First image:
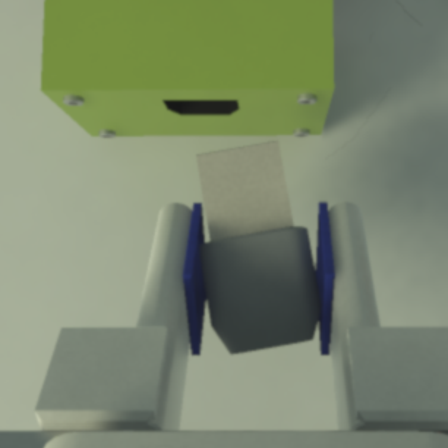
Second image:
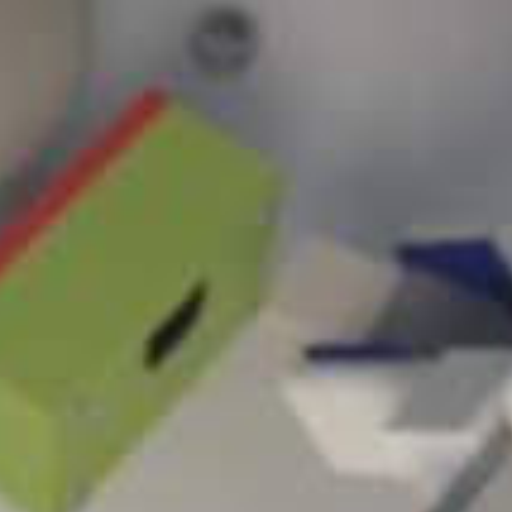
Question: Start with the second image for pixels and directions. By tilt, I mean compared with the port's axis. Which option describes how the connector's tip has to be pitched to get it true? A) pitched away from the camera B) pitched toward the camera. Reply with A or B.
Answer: A

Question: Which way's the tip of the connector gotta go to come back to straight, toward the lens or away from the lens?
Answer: Away

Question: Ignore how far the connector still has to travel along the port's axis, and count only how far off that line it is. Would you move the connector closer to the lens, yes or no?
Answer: No

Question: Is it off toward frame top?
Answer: Yes

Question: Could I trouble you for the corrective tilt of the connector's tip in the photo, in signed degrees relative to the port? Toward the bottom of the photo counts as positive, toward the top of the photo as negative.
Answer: -9°

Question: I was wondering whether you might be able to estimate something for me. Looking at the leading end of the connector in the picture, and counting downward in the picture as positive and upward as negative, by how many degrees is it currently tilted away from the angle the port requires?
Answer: +9°
